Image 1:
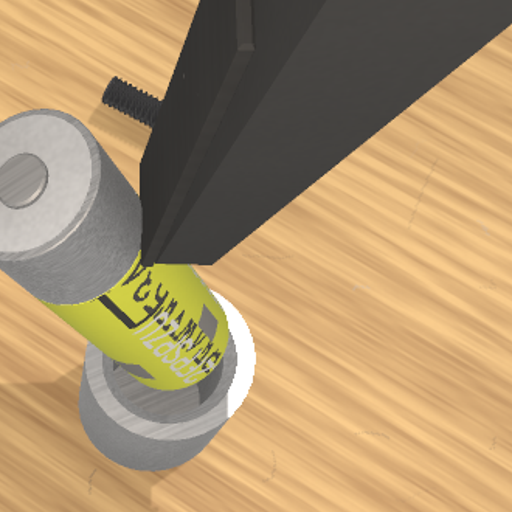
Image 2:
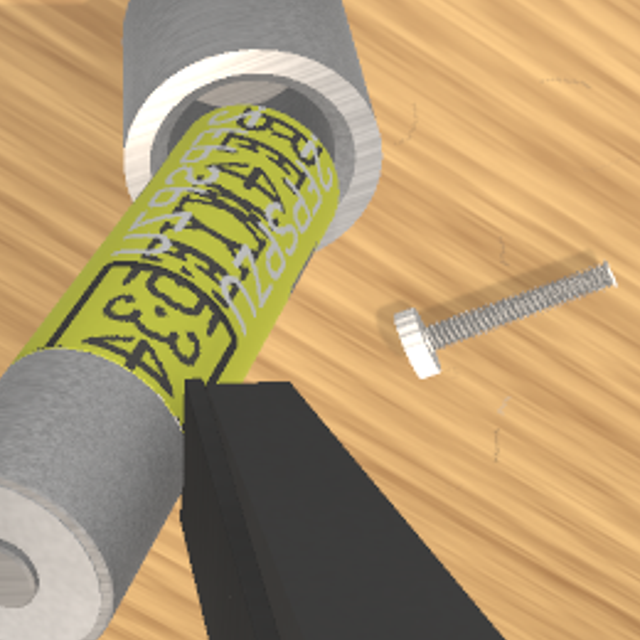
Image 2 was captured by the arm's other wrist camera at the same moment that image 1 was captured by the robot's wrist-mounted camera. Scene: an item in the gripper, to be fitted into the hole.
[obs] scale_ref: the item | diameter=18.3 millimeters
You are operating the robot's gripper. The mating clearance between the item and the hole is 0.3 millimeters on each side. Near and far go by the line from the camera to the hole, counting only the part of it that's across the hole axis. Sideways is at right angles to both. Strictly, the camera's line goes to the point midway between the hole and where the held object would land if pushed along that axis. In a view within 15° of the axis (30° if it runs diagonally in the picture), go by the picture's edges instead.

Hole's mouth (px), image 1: [169, 359]
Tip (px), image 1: [173, 338]
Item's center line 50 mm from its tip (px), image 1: [69, 230]
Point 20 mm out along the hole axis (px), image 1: [184, 324]
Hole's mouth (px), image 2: [251, 162]
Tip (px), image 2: [257, 178]
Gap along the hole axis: 6.5 mm
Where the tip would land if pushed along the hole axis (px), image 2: [252, 148]
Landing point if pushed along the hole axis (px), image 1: [169, 348]
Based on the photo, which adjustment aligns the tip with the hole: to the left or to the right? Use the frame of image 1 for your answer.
Right
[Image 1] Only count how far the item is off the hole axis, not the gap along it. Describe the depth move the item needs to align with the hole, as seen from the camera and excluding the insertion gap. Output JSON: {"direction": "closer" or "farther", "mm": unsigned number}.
{"direction": "closer", "mm": 1.8}
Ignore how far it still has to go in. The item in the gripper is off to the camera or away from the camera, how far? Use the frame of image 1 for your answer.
Away from the camera, 1.8 mm.
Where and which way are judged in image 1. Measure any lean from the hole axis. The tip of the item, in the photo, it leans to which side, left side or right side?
right
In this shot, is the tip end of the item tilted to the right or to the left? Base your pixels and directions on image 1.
It's tilted to the right.
